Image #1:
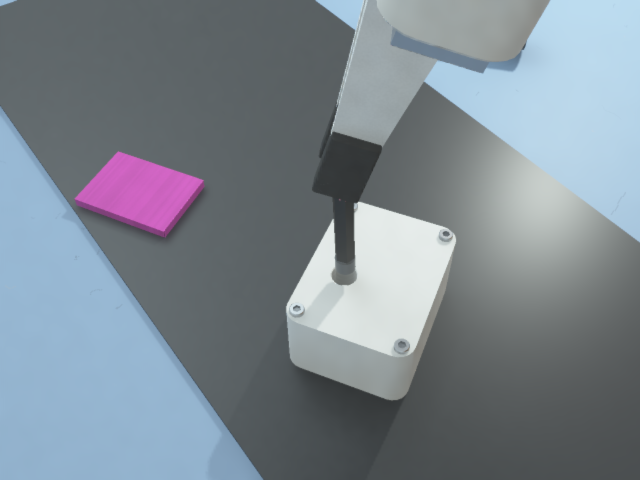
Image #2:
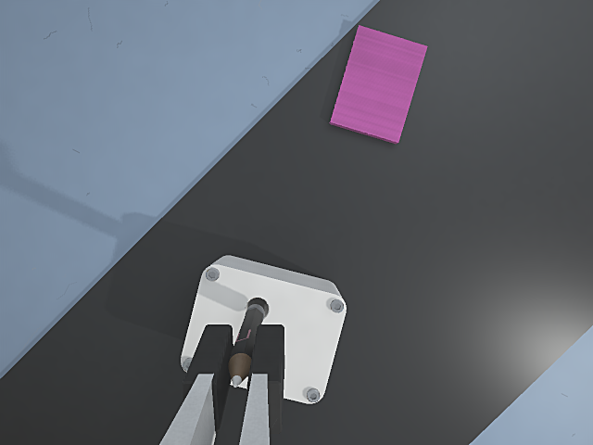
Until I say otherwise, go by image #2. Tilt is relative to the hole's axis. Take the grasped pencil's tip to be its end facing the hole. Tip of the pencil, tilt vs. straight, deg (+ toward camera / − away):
-3°
